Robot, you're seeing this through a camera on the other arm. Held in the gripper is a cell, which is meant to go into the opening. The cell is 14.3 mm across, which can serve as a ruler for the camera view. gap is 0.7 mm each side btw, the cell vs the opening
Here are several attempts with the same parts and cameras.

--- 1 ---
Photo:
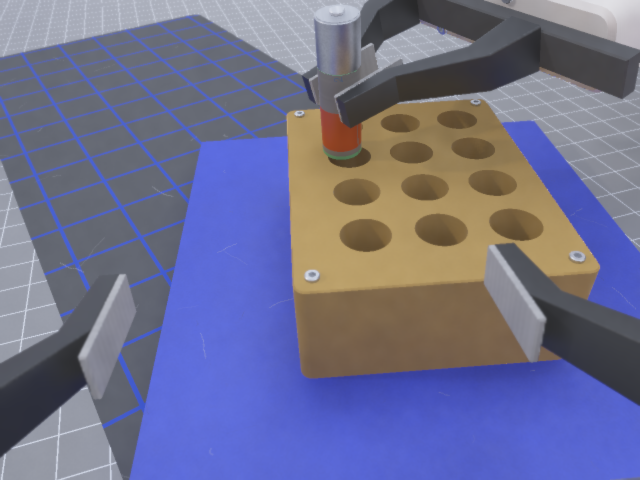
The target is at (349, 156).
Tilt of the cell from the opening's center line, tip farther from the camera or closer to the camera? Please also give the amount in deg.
farther, 6°
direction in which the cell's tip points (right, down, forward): [0.06, 0.70, 0.71]

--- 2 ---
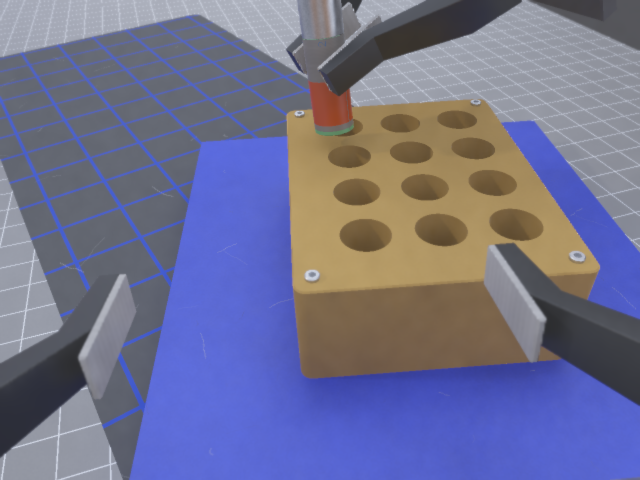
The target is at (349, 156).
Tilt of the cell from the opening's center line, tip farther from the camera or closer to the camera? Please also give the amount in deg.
closer, 8°
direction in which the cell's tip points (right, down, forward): [0.13, 0.85, 0.51]
